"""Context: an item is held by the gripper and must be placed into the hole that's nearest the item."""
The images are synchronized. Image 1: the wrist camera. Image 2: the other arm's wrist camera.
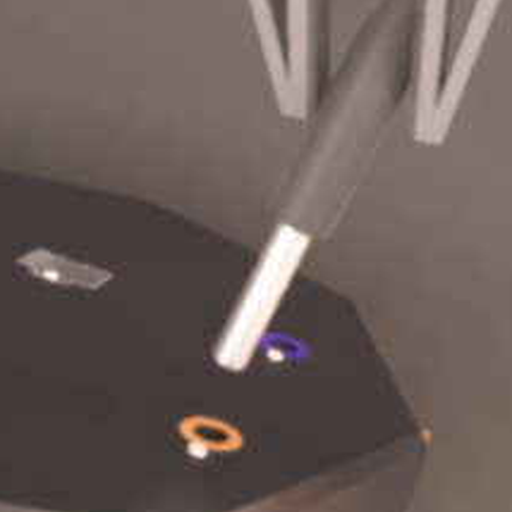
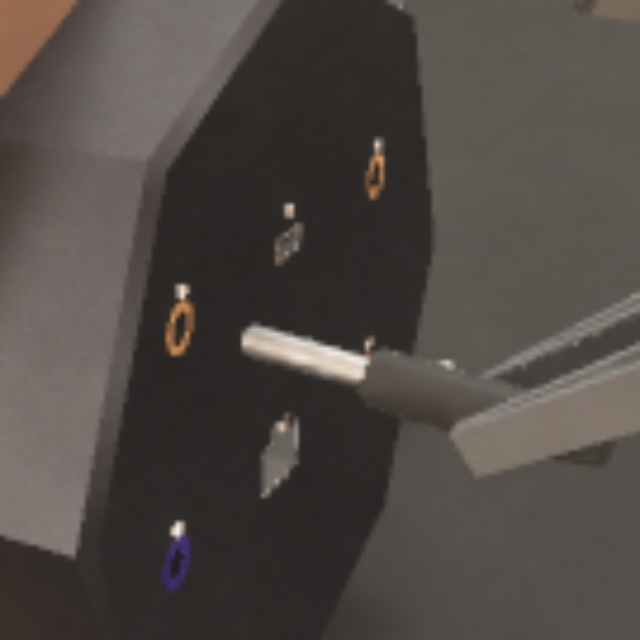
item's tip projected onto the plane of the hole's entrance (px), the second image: x=180, y=325
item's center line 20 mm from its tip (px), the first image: x=307, y=205
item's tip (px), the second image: x=247, y=338
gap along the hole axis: 0.0090 m
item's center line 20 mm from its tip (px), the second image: x=391, y=382
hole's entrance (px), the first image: x=211, y=434
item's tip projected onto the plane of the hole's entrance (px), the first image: x=207, y=434
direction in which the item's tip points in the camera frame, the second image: [-0.71, -0.23, 0.67]
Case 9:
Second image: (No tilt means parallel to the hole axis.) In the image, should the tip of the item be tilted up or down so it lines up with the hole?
down
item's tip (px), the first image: x=227, y=362
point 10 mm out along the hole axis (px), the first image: x=233, y=355
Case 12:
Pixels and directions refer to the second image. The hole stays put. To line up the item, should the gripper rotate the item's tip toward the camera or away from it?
Rotate the tip 9° toward the camera.
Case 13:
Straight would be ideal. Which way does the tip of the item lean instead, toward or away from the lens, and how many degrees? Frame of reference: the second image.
Away from the lens, 9°
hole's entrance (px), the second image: x=179, y=328
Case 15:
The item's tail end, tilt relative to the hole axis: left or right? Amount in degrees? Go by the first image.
10 deg right
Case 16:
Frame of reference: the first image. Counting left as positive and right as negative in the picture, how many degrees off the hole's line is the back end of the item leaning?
-10°
